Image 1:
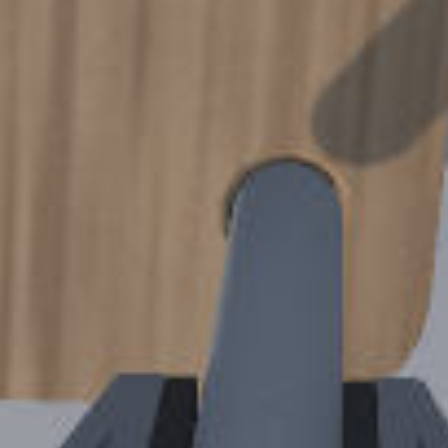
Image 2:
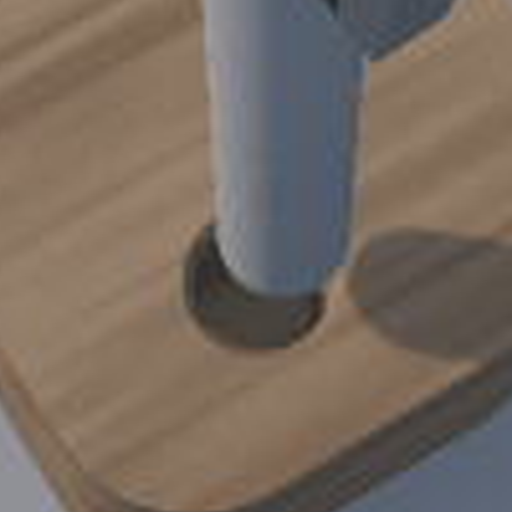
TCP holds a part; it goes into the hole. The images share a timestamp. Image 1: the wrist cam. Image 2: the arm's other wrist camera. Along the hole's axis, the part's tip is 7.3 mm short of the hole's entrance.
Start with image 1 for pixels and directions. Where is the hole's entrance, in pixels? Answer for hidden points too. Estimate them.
(287, 214)
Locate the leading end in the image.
(287, 216)
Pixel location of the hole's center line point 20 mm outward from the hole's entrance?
(307, 280)
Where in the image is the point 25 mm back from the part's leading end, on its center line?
(280, 303)
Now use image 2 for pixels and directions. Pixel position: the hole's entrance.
(262, 280)
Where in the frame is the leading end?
(284, 235)
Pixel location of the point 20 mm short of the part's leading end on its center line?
(284, 128)
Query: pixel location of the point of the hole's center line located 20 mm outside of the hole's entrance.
(278, 208)
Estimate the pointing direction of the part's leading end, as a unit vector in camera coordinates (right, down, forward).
[-0.01, 0.25, 0.97]
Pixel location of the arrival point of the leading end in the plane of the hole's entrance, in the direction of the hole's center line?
(278, 260)
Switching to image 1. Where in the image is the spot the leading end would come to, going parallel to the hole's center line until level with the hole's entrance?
(280, 194)
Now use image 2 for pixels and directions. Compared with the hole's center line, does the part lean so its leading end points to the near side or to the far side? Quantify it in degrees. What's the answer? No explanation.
near side, 5°
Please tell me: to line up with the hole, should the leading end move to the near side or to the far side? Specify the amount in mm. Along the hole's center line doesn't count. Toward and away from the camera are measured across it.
near side, 2 mm
